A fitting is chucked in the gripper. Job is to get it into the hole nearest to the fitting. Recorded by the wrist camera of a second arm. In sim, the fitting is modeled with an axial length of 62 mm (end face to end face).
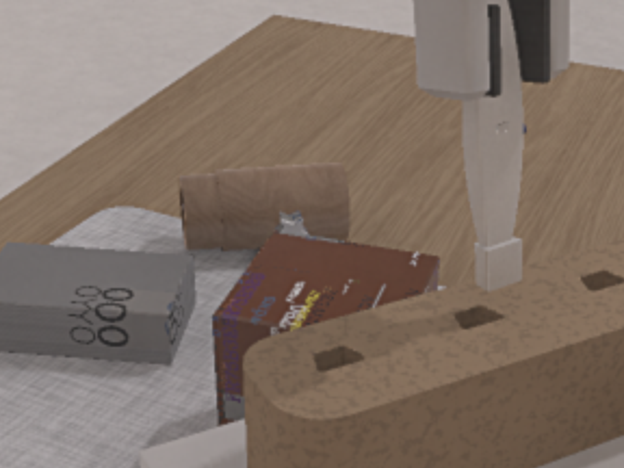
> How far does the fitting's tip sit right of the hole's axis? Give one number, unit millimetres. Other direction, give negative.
4

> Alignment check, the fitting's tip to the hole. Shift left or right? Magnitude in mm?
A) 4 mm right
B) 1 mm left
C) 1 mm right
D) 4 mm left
D

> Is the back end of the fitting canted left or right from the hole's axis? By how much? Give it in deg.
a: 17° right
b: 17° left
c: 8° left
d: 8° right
c

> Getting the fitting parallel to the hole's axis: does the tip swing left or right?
Left

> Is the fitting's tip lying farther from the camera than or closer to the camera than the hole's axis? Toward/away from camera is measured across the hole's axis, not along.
Farther

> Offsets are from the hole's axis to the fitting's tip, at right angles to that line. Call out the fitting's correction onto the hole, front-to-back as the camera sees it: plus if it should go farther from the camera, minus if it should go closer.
-4 mm

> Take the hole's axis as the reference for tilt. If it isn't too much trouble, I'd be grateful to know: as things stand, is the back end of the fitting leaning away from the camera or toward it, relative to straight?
Away

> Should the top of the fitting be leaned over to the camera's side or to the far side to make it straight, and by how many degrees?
To the camera's side, 9 degrees.
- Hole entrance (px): (476, 316)
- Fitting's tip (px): (496, 283)
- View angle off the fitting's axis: 70°
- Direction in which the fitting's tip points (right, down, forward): [0.08, 0.88, 0.47]
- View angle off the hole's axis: 59°
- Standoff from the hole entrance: 6 mm
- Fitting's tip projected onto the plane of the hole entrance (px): (493, 307)
